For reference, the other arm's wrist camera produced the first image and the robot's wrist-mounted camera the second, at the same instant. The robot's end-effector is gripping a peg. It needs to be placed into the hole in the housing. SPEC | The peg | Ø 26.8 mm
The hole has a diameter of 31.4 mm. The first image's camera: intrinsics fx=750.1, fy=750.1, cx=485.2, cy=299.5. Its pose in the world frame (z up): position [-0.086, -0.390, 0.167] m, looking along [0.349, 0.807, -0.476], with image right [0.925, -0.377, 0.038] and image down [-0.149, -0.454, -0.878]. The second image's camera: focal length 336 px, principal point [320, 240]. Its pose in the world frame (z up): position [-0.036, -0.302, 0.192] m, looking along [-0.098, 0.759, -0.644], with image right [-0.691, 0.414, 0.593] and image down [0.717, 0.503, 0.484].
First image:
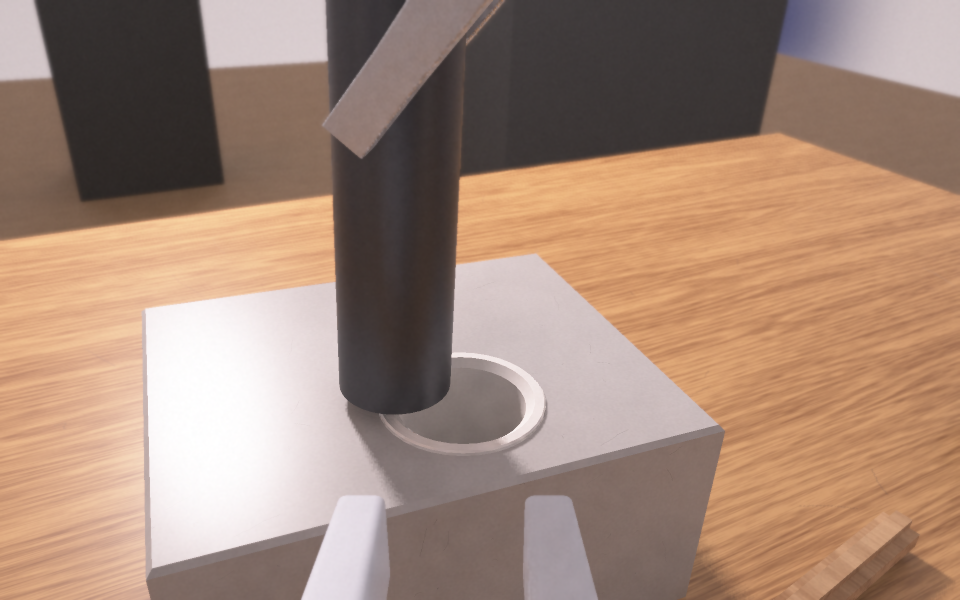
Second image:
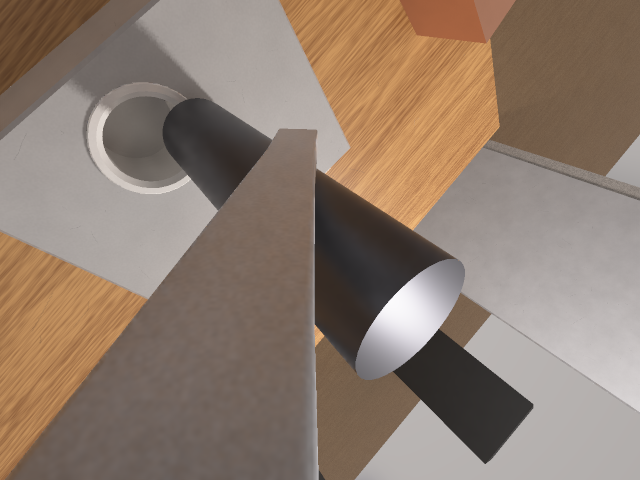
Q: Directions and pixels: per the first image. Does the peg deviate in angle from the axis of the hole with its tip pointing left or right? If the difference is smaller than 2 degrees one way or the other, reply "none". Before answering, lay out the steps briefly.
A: Tip at [395, 381]
50 mm back along its center line: [396, 185]
If it were straight, that would be at [390, 186]
The difference has a component of 5.4 px right
At about 4.74 px/mm, that's 5.4 / 4.74 = 1.1 mm
Its tail end leans asin(1.1 / 50) = 1° that way, so its tip points left
So: none
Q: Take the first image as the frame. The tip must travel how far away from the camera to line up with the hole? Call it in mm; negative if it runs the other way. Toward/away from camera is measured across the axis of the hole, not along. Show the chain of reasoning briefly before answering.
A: The first image: tip at [395, 381], hole at [462, 396]
The second image: tip at [199, 134], hole at [153, 143]
Let g be the gap along the axis, d the offset away from the first image's camera, and s the offset to the right in the first image
s ≈ -16.2 mm
In the first image it looks 3.3 mm out along the axis: 0.81 g + 0.59 d + 0.03 s = 3.3
In the second image it looks 7.3 mm out along the axis: 0.36 g + 0.91 d - 0.21 s = 7.3
Solving: g = 2.2 mm, d = 3.4 mm
So: -3.4
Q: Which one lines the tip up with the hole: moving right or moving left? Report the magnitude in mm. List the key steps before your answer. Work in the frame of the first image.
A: Tip at [395, 381], hole at [462, 396]
Gap along the axis ≈ 2.3 mm
Pushed straight in, it lands at [395, 389]
Its miss has a component of 66.6 px left
Scale that way ≈ 4.11 px/mm
Offset = 66.6 / 4.11 = 16.2 mm
So: Right, 16.2 mm
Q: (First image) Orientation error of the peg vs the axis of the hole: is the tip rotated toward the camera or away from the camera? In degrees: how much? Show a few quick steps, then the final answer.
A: Tip at [395, 381]
50 mm back along its center line: [396, 185]
If it were straight, that would be at [390, 186]
The difference has a component of 1.1 px away from the camera
At about 1.64 px/mm, that's 1.1 / 1.64 = 0.7 mm
Its tail end leans asin(0.7 / 50) = 1° that way, so its tip points toward the camera
So: Toward, 1 degree
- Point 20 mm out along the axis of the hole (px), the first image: [464, 325]
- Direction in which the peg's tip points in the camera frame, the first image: [-0.06, 0.88, 0.46]
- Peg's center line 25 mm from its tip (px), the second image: [225, 157]
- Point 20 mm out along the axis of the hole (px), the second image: [170, 161]
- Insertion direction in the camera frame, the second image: [-0.59, -0.48, 0.64]
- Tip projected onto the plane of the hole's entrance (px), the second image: [197, 133]
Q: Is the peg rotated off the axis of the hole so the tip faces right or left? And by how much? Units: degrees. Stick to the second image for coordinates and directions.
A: Right, 1 degree
